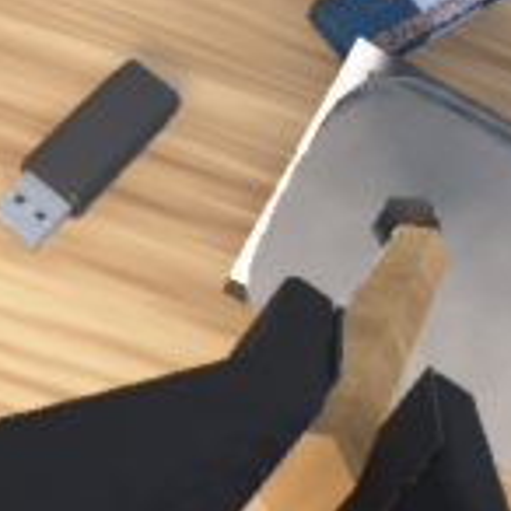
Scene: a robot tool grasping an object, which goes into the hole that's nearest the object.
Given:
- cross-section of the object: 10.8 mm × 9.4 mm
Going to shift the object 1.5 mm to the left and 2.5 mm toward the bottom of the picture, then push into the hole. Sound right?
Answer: No. Swing the object's tail end 6° to the right, pivoting on its tip. Turn it 7° anticlockwise, as seen from its tail end. Then make that move, and guide it straight in.
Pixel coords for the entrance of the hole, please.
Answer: (407, 228)
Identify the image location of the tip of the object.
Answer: (414, 256)
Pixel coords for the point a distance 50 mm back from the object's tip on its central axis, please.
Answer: (362, 357)
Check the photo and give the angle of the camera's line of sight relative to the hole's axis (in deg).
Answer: 14°
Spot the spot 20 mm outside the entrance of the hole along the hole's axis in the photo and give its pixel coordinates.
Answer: (405, 258)
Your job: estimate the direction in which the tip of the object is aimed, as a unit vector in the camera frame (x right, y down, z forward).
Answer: [0.16, -0.15, 0.98]
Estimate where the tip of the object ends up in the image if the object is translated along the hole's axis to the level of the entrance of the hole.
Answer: (416, 214)
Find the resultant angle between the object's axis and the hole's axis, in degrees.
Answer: 7°
